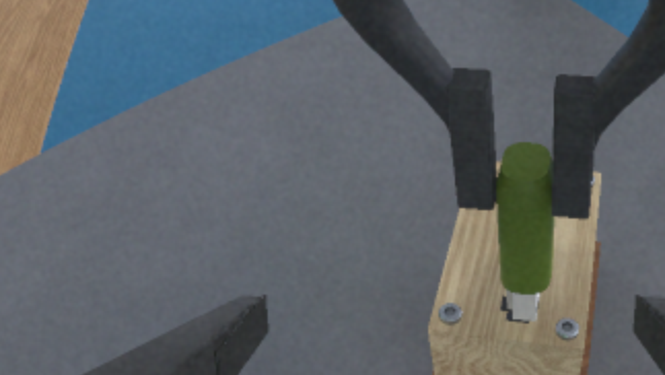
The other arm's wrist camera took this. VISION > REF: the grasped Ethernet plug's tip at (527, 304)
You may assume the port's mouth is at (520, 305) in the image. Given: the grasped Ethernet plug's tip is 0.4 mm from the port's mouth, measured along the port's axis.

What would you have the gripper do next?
Move the grasped Ethernet plug 2.0 mm to the left. Then push it straight in.
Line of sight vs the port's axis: 36 degrees
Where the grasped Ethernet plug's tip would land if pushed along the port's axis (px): (527, 305)
